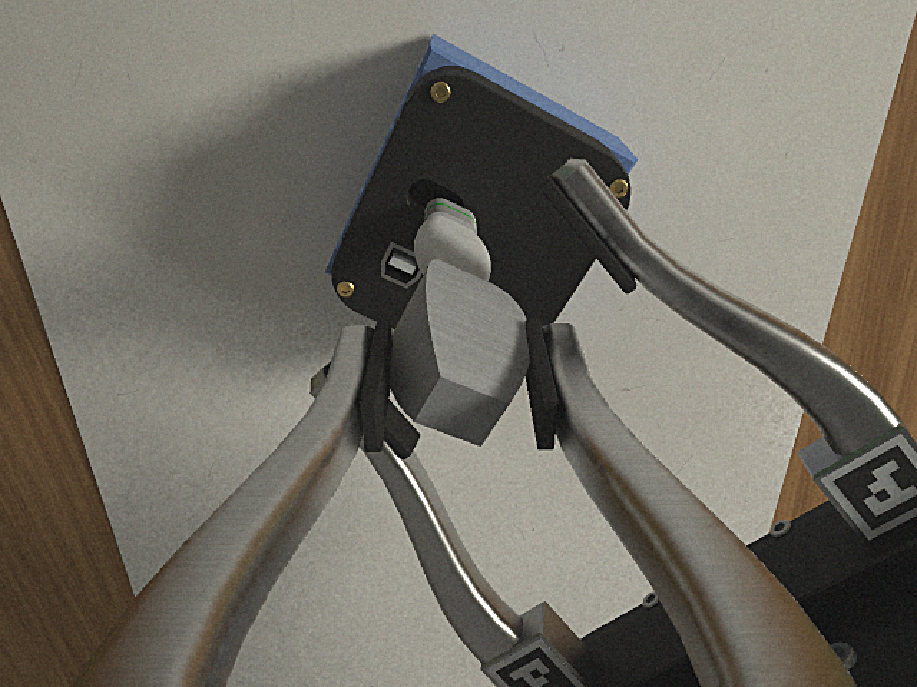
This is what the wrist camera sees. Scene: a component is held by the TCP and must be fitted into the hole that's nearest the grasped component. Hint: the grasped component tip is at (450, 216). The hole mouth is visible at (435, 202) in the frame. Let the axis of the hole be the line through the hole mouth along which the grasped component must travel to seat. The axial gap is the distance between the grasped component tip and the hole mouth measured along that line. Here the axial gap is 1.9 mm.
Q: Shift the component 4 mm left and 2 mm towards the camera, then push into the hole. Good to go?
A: Not yet. Swing the component's rear end 3° towards the camera, pivoting on its leading end. Then make that move, and slide it straight in.

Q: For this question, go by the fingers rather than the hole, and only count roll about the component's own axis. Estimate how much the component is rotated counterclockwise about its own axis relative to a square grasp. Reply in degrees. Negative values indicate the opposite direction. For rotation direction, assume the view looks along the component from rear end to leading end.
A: -27
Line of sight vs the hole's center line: 18°
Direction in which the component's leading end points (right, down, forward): [-0.03, -0.54, 0.84]
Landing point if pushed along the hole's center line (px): (450, 213)
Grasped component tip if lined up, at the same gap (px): (435, 205)
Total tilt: 4°
